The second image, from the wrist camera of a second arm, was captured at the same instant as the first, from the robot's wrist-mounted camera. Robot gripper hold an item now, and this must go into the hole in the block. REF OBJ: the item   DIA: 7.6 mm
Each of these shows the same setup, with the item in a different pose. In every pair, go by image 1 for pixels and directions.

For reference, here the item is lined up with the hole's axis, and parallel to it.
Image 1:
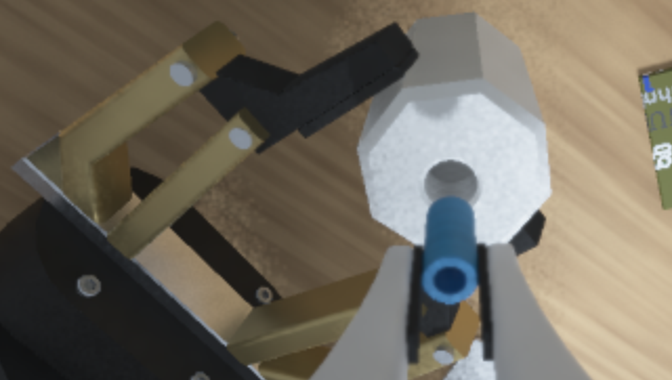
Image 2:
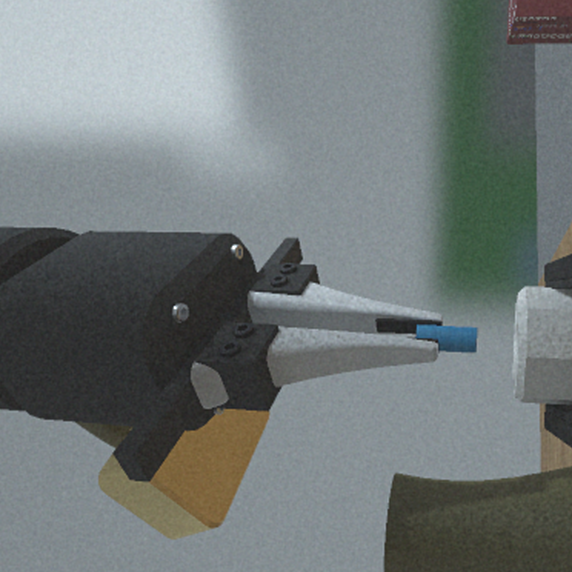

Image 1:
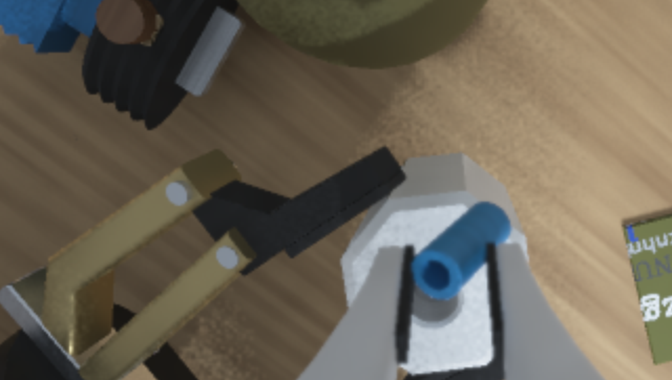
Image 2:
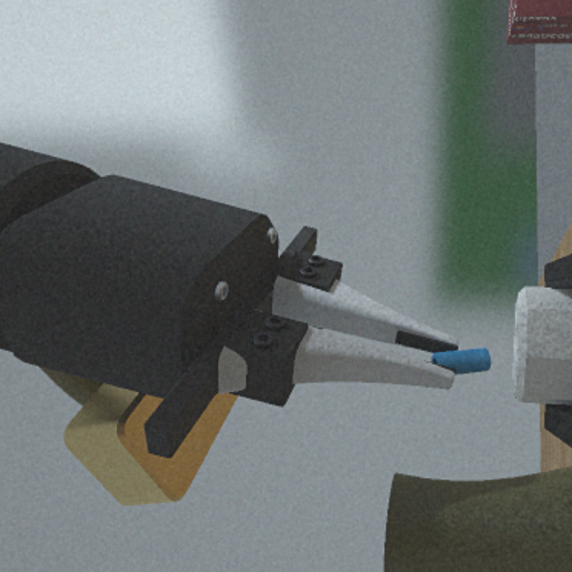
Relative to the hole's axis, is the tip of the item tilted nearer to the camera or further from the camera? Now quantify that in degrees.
Nearer, 11.5 deg

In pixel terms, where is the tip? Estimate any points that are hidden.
(488, 224)

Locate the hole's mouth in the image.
(432, 298)

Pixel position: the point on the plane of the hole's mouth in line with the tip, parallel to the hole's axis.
(485, 212)

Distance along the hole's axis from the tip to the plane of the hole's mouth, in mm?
8.8 mm

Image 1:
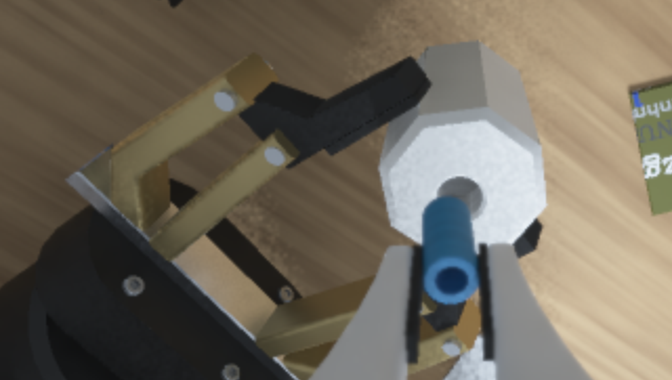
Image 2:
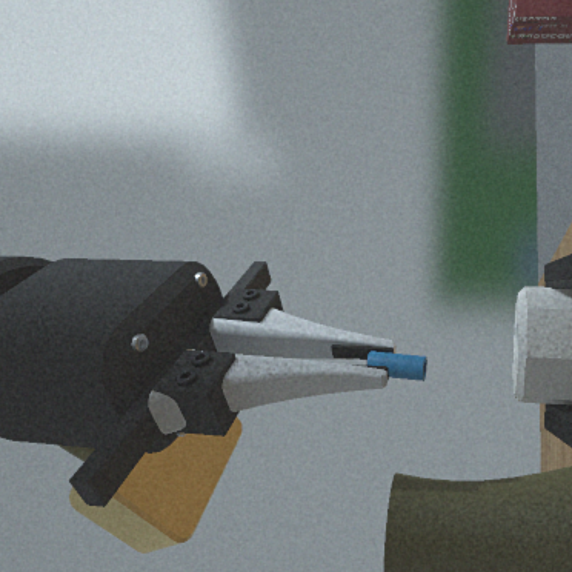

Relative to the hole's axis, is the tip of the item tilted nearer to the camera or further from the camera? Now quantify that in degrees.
Nearer, 0.4 deg

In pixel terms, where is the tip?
(446, 217)

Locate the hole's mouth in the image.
(459, 199)

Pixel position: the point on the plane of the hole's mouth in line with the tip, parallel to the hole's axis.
(447, 150)

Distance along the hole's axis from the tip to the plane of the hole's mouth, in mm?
27.0 mm

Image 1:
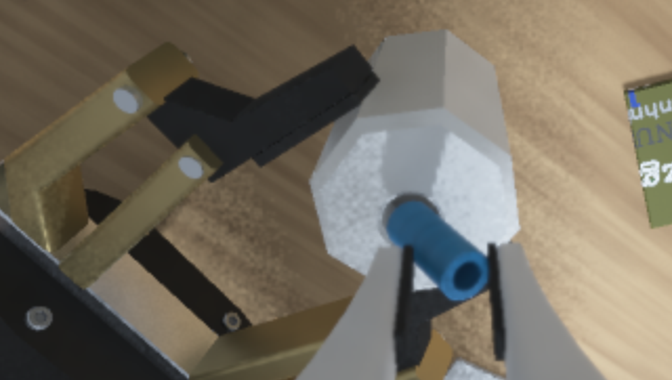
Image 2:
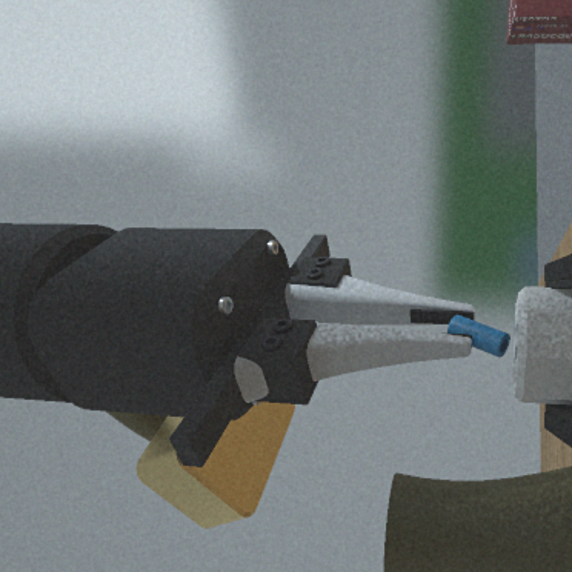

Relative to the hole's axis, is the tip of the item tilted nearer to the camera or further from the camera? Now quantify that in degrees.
Further, 5.2 deg

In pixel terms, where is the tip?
(409, 223)

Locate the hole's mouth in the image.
(410, 222)

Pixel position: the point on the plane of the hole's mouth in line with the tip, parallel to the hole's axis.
(410, 213)

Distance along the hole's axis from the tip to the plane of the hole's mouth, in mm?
3.5 mm

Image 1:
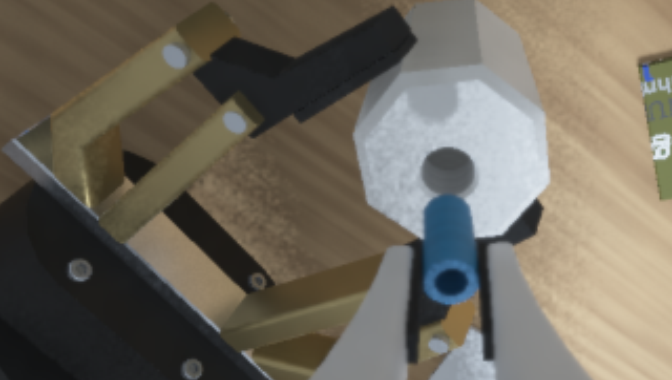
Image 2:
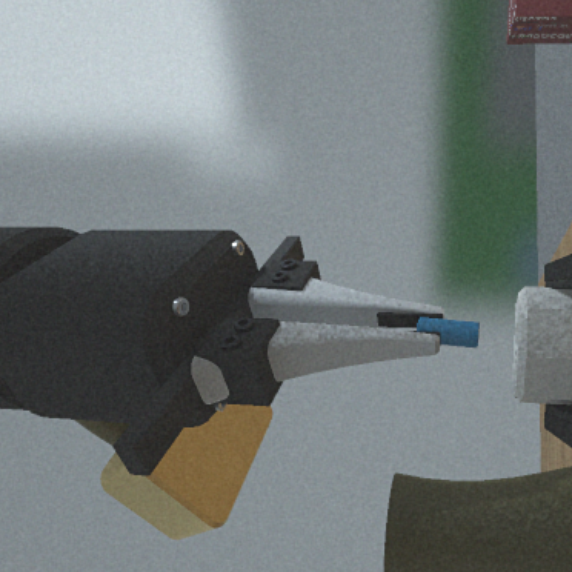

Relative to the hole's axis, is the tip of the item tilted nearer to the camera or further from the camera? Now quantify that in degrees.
Nearer, 1.5 deg

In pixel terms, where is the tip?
(447, 215)

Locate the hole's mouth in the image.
(448, 173)

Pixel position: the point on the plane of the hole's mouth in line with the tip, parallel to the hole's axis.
(447, 184)

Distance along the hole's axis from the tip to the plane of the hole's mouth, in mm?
10.9 mm
